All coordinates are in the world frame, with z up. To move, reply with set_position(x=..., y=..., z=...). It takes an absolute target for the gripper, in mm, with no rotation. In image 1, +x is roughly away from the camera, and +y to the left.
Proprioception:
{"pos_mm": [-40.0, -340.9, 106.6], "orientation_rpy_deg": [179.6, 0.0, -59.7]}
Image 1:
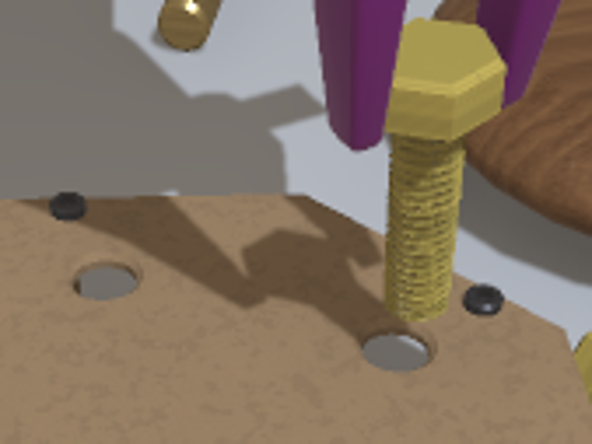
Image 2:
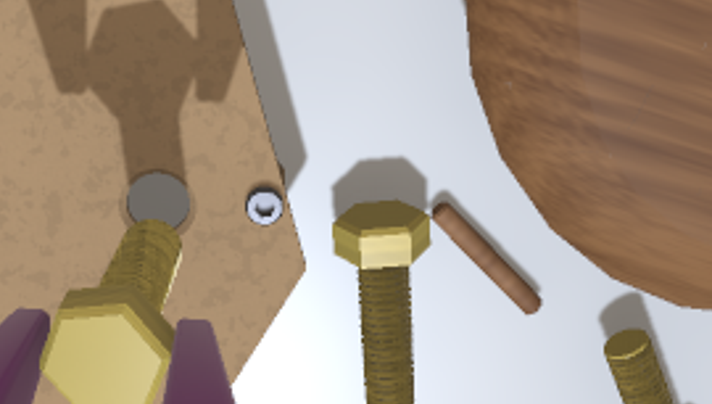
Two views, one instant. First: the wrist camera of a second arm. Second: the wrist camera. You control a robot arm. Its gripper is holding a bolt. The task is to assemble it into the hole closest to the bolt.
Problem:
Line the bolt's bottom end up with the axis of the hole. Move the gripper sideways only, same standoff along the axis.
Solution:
set_position(x=-37.5, y=-339.2, z=106.6)

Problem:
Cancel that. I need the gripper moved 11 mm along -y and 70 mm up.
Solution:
set_position(x=-40.0, y=-351.9, z=176.6)
